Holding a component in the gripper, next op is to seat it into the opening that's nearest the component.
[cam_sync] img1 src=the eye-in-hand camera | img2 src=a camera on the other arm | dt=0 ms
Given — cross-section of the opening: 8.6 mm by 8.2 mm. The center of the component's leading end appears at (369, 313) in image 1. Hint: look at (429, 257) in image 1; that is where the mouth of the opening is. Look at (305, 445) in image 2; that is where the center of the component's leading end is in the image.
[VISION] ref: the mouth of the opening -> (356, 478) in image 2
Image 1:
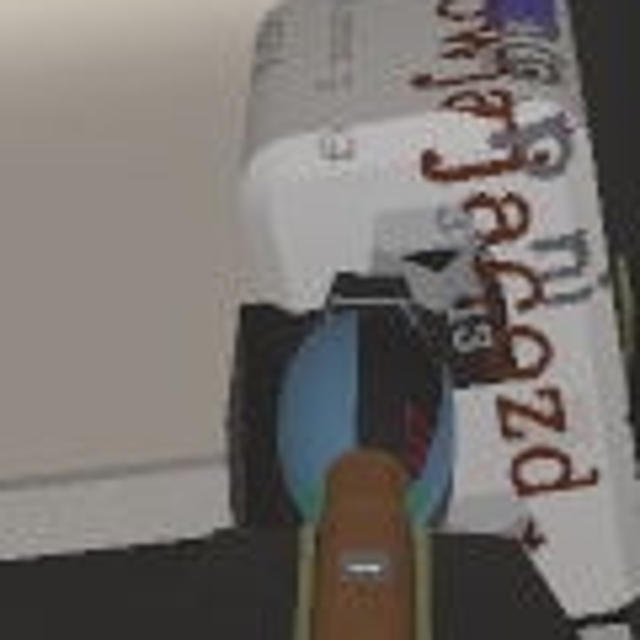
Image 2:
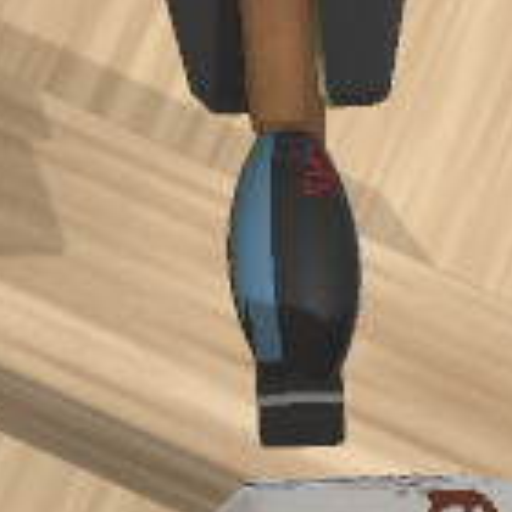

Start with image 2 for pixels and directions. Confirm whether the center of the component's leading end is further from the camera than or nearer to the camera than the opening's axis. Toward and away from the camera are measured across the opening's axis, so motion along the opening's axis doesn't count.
Nearer

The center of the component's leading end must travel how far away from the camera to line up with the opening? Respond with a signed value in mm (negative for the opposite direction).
1.9

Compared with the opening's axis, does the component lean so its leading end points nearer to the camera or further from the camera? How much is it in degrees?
Nearer, 2.2°

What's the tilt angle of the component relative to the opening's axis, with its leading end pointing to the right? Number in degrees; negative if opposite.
0.2

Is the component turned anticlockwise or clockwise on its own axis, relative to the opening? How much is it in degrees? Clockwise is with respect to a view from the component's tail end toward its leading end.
Clockwise, 12.0°

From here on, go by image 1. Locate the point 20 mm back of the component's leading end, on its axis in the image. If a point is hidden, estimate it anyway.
(365, 494)

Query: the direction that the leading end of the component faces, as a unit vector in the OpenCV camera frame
[-0.01, -0.58, 0.81]

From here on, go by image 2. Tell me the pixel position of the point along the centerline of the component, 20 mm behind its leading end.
(293, 202)

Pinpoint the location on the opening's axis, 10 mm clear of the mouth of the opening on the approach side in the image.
(351, 360)

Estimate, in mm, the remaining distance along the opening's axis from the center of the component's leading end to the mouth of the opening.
2.9 mm

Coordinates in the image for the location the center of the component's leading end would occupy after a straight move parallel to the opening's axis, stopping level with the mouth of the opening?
(306, 480)

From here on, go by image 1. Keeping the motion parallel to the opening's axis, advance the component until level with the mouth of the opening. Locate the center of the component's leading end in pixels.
(369, 289)

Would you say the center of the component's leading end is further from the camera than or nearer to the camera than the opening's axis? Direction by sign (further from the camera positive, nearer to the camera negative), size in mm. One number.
2.4
